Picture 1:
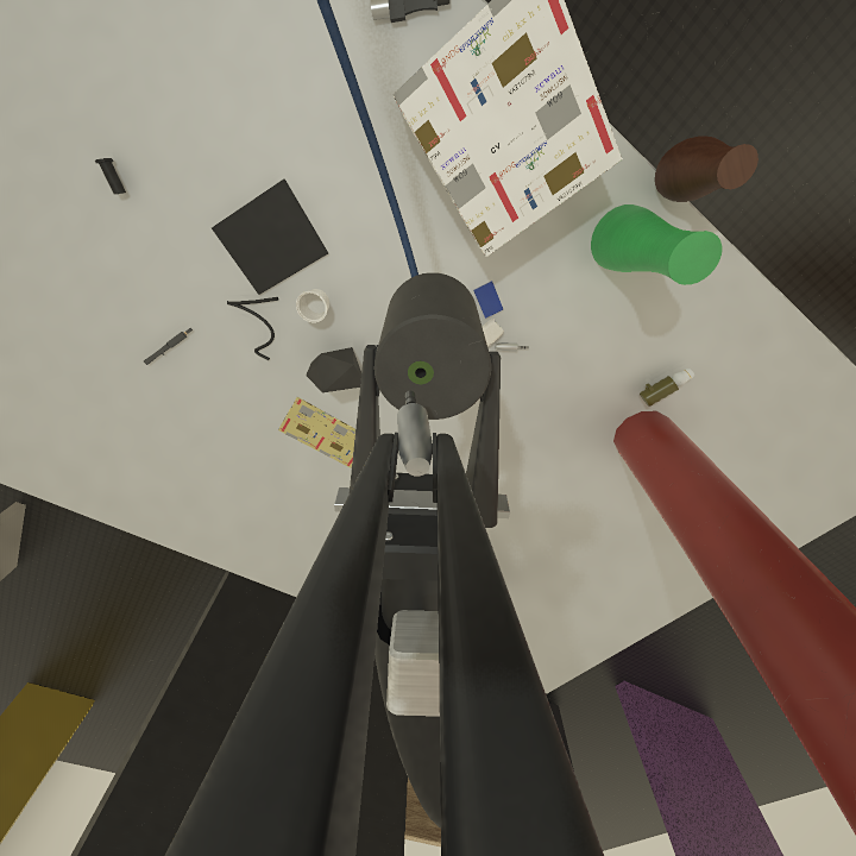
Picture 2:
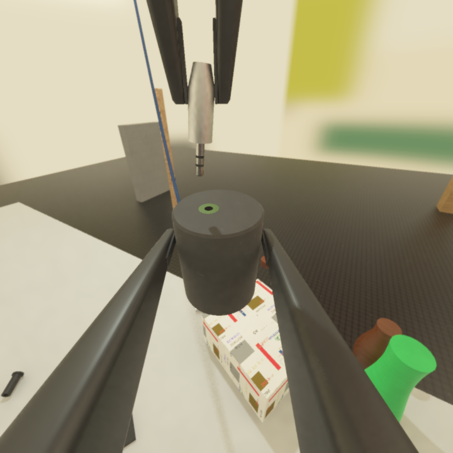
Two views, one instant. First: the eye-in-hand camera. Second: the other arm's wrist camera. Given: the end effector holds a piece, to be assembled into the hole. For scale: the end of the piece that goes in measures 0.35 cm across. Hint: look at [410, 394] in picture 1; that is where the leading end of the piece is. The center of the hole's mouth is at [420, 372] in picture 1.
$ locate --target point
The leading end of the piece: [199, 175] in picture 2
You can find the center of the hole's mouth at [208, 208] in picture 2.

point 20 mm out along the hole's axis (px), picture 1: [419, 401]
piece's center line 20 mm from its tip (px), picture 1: [413, 427]
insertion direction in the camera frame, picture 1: [0.01, -0.59, 0.81]
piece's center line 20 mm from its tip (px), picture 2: [200, 124]
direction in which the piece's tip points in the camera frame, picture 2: [-0.09, 0.84, 0.54]
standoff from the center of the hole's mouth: 16 mm
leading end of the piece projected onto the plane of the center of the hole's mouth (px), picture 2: [202, 208]
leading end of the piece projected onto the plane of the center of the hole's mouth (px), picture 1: [412, 371]

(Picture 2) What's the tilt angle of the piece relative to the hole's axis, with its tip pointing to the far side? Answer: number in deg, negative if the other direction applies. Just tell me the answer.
-2

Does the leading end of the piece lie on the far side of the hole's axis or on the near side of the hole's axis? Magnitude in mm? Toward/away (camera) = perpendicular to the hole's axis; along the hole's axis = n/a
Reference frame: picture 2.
far side, 1 mm

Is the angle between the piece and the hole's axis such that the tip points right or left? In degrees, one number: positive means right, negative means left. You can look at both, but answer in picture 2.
-6

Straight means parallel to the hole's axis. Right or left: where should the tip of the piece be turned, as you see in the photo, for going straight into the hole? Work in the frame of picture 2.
right

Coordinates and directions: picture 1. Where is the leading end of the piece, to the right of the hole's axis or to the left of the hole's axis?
left

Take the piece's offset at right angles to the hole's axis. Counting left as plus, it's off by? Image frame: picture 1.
3 mm
